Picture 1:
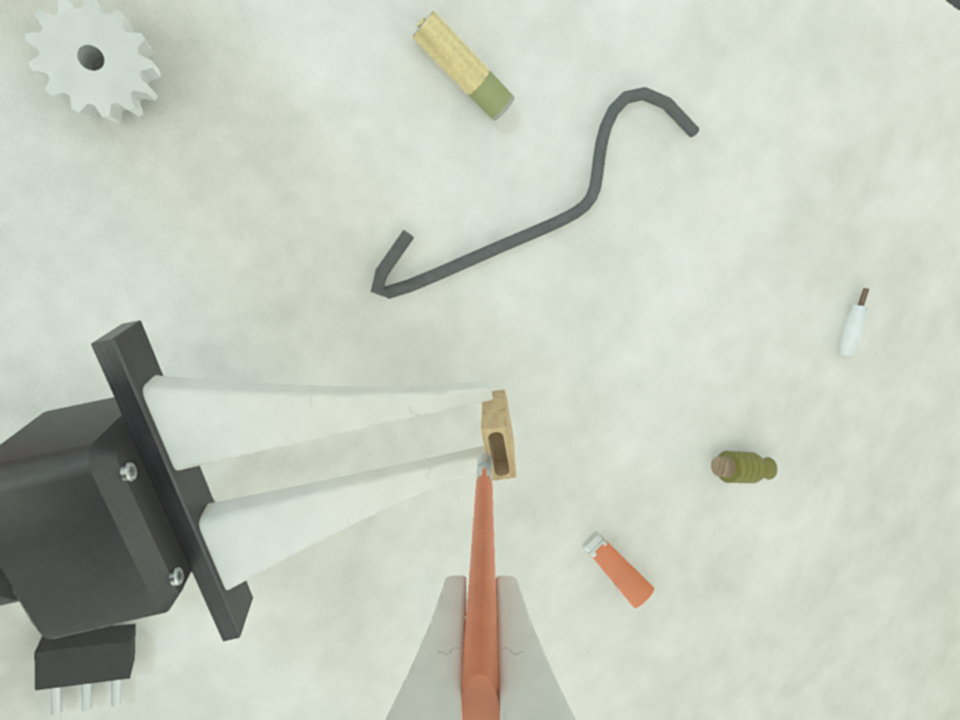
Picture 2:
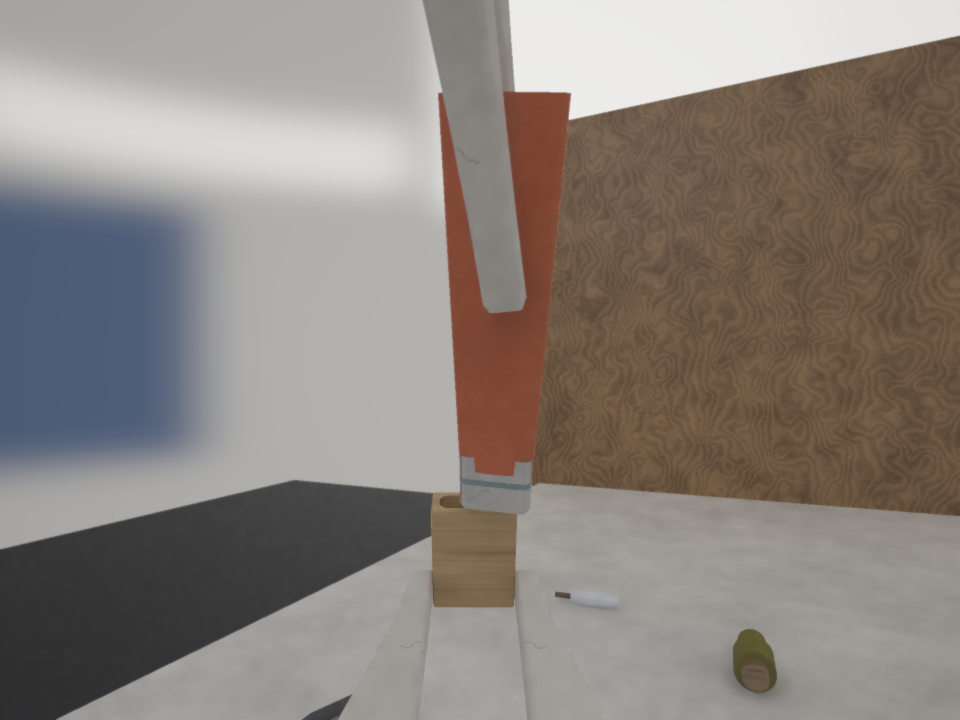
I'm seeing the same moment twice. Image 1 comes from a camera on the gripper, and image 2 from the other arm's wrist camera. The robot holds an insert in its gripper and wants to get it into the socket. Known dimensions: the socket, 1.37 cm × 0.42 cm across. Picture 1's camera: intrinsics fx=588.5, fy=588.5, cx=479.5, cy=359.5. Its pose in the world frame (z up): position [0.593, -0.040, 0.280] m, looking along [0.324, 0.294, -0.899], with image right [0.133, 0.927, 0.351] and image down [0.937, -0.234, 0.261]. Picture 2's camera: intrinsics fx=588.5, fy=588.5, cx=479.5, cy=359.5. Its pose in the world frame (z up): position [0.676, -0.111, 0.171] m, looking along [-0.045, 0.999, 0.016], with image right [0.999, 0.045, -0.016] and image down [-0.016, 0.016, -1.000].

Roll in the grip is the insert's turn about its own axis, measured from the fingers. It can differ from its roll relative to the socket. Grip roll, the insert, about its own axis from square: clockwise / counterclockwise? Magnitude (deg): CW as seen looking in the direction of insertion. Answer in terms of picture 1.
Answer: 0°
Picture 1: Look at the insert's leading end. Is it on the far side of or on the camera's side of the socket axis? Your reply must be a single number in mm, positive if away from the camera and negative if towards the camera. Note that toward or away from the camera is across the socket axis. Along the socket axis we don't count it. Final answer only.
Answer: 4.7
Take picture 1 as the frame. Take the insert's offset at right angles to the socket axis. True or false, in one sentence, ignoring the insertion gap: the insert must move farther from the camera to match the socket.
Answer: False, it must not move farther from the camera.
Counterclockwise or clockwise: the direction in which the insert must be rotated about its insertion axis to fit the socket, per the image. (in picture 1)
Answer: counterclockwise
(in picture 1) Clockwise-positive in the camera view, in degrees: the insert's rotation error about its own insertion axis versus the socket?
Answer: 10°
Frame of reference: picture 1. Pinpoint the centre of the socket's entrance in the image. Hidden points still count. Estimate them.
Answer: (499, 454)
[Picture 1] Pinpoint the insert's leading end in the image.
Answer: (484, 473)
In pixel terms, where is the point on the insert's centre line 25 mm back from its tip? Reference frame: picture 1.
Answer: (483, 532)
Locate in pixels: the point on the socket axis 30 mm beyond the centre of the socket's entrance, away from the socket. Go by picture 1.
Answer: (500, 523)
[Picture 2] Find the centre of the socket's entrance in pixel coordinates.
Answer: (474, 501)
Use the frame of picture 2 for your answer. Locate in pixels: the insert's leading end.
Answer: (495, 505)
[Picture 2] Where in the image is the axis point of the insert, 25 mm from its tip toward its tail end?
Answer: (497, 384)
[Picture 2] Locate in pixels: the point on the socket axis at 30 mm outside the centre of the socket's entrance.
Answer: (474, 360)
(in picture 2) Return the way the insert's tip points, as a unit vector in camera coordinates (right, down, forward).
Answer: [-0.01, 0.93, 0.36]
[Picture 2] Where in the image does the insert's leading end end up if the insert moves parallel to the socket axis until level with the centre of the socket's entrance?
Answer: (494, 516)
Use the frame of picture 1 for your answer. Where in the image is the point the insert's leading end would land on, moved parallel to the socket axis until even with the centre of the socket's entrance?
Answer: (484, 469)
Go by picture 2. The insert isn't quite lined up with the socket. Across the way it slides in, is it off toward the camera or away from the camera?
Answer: toward
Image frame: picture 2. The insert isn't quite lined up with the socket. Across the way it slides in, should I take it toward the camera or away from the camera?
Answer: away
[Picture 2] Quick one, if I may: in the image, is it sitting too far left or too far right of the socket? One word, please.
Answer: right
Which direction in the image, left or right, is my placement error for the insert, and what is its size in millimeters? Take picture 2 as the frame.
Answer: Right, 4.0 mm
